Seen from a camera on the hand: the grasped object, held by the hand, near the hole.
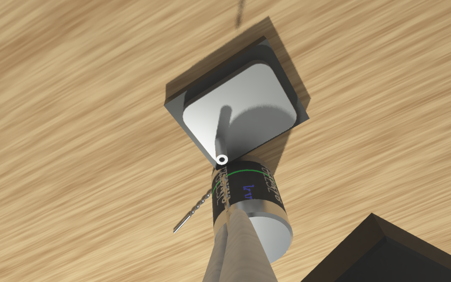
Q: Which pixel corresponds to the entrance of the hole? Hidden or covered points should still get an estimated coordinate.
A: [221, 159]
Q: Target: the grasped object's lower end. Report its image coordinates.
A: [224, 176]
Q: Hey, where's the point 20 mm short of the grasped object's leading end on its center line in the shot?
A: [226, 197]
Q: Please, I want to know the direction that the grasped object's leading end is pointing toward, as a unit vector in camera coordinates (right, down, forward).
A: [-0.07, -0.45, 0.89]
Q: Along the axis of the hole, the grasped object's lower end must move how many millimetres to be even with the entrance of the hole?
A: 21.6 mm
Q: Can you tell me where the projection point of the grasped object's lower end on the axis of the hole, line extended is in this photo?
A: [224, 180]
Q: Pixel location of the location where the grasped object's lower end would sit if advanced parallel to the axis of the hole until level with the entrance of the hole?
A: [221, 155]
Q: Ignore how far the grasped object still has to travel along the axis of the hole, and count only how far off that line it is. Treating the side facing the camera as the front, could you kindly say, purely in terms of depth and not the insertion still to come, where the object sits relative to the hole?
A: In front of it
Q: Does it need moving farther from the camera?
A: Yes.
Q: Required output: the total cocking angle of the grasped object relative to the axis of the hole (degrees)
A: 4
